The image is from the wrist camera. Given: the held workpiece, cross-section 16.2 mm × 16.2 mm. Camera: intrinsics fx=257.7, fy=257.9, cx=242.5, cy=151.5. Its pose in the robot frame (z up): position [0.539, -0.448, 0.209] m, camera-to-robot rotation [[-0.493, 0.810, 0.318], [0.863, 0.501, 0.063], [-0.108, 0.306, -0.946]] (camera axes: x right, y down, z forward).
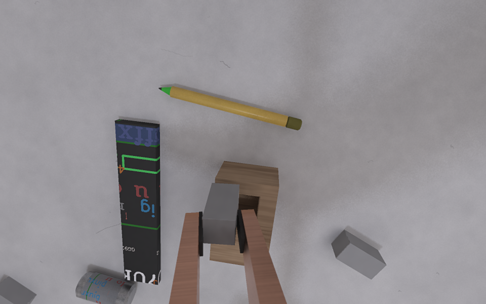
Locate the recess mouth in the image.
[244, 207]
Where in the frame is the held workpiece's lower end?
[225, 194]
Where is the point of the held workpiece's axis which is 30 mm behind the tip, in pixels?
[219, 229]
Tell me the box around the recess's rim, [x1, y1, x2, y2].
[229, 193, 259, 221]
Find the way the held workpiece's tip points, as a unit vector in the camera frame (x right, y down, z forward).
[0.04, -0.43, 0.90]
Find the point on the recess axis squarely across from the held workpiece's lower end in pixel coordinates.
[243, 212]
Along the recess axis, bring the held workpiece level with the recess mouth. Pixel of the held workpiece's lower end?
[227, 189]
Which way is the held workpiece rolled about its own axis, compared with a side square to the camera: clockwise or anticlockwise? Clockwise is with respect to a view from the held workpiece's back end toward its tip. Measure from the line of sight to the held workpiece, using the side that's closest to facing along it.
anticlockwise
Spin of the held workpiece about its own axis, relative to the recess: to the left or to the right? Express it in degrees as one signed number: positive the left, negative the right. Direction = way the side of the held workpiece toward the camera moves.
+2
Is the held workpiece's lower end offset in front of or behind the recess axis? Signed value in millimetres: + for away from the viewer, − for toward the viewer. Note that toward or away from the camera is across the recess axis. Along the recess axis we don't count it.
-9
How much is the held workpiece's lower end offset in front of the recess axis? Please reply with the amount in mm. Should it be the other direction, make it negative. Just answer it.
+9
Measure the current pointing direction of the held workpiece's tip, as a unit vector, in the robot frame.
[-0.08, -0.12, -0.99]
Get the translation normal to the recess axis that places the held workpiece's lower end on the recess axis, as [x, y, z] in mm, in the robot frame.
[4.8, 15.1, 0.0]
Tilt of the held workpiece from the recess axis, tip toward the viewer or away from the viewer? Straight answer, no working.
toward
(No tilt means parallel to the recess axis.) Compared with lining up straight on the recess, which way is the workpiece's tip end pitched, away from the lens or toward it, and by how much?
Toward the lens, 6°
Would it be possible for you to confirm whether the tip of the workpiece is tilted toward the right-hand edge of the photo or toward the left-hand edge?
It is tilted toward the left-hand edge.
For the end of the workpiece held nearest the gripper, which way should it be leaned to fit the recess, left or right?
left
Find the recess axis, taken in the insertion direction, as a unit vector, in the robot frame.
[0.00, 0.00, -1.00]
